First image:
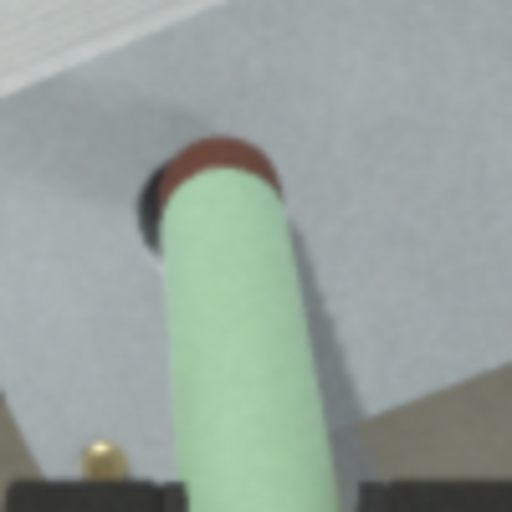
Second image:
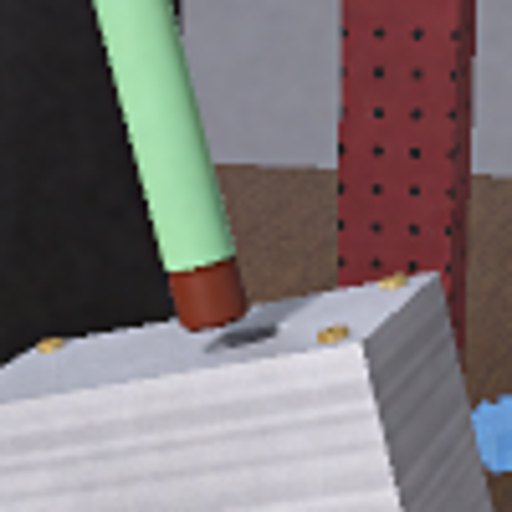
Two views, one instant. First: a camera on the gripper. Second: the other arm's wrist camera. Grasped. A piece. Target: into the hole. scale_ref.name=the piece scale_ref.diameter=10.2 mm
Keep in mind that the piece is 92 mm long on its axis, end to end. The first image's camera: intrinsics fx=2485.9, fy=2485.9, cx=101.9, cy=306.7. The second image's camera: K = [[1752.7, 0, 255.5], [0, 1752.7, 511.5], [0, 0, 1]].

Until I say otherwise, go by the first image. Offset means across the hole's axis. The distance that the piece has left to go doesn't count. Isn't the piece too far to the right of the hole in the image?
Yes
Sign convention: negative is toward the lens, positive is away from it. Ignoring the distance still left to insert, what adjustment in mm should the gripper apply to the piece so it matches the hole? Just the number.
4
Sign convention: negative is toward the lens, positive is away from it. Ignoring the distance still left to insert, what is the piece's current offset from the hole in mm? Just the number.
-4
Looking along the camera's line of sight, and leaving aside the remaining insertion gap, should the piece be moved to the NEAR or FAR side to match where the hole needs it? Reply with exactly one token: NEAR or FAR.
FAR
